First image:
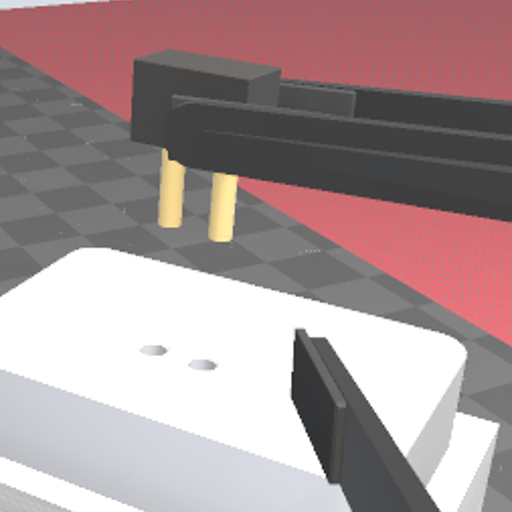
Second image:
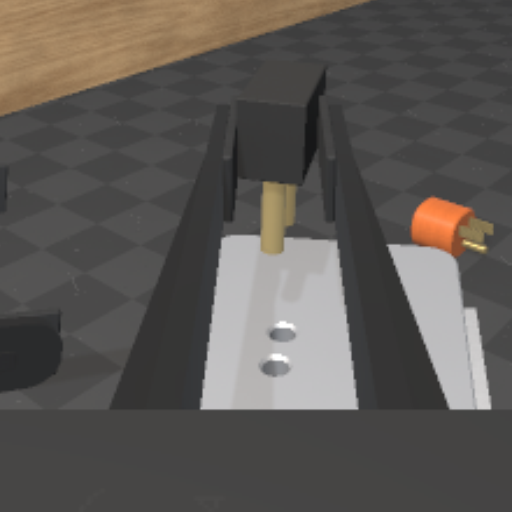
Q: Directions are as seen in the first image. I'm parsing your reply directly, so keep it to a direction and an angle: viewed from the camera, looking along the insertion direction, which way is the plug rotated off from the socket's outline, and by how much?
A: clockwise 4°
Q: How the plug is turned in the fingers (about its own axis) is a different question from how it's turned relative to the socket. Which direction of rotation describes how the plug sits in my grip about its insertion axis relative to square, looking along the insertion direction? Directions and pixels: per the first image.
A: Clockwise
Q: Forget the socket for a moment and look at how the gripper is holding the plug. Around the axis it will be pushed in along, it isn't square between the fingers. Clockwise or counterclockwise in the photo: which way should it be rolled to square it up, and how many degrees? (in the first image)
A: counterclockwise, 11 degrees
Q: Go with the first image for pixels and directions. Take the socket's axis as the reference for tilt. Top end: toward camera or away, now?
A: away
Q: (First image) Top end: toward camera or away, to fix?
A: toward
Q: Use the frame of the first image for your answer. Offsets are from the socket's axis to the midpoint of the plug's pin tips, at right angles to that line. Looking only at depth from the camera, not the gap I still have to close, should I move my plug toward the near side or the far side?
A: Toward the far side.
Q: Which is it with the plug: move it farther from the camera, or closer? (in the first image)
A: Move it farther from the camera, 1.0 mm.
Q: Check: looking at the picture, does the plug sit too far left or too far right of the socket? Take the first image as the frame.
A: Too far right
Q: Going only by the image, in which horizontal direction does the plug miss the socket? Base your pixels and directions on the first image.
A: Rightward
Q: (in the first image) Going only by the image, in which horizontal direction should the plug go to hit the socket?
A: Leftward
